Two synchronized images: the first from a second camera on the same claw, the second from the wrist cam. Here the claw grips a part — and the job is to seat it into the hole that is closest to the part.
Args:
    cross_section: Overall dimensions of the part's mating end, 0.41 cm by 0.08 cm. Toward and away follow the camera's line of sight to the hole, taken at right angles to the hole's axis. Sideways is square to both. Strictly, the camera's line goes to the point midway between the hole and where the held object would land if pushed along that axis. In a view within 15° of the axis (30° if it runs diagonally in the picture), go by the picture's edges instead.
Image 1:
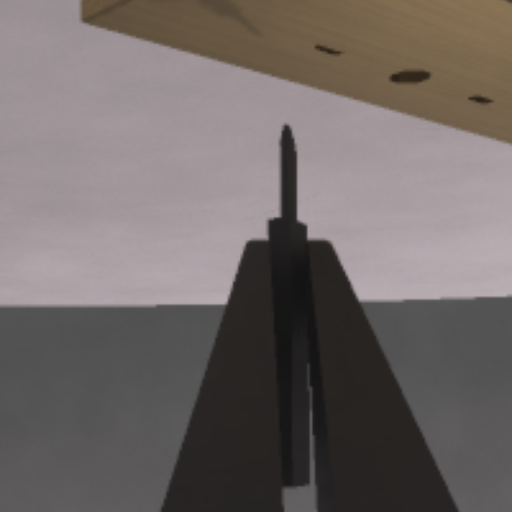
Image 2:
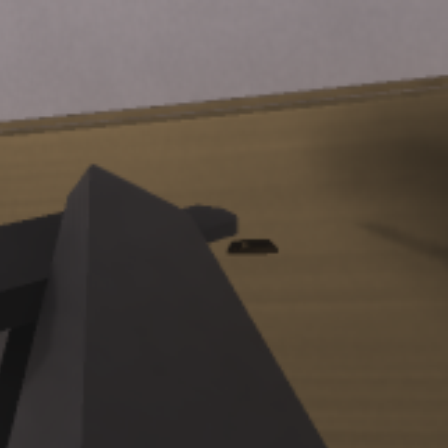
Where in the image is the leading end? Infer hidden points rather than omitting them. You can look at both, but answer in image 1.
(286, 125)
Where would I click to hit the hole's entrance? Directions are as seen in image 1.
(327, 50)
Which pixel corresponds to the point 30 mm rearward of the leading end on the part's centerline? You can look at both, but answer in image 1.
(289, 401)
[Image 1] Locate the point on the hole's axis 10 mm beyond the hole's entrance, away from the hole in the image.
(333, 136)
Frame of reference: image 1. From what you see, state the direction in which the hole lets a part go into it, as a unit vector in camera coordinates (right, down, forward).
[-0.04, -0.95, 0.30]
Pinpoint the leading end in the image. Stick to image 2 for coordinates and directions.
(228, 213)
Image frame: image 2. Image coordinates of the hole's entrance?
(251, 247)
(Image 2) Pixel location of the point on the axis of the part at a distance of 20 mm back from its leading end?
(58, 260)
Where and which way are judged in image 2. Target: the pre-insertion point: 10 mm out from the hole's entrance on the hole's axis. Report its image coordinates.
(186, 277)
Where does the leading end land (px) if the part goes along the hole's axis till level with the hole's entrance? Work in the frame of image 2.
(280, 192)
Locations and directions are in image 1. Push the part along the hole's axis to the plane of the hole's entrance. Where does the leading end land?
(283, 54)
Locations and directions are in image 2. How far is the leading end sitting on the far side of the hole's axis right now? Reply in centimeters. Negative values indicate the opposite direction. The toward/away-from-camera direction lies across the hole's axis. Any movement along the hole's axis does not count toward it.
-0.4
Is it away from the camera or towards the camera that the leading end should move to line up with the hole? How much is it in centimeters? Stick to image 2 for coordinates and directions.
Away, 0.4 cm
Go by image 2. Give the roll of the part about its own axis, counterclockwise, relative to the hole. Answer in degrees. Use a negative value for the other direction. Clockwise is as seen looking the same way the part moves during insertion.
-25
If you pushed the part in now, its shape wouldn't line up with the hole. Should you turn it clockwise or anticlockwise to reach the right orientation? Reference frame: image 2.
Turn it anticlockwise.
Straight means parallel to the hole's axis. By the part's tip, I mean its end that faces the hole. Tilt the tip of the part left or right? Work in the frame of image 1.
Left
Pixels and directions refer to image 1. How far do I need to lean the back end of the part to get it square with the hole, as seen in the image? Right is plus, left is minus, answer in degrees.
2°
